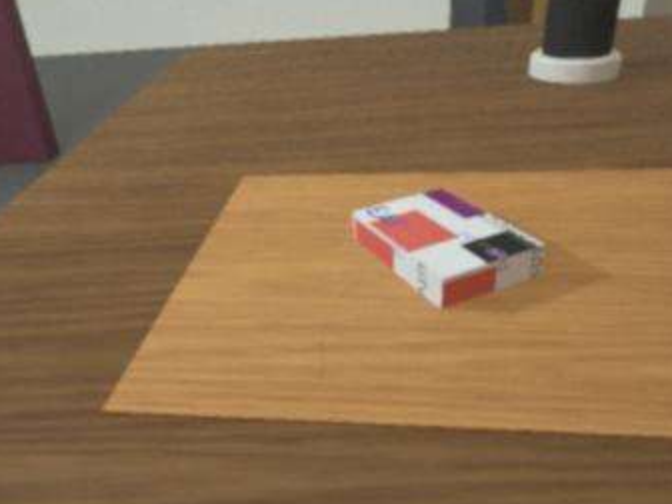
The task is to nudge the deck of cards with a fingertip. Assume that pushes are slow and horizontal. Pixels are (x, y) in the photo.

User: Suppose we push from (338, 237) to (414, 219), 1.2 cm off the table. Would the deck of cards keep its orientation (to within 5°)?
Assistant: No.
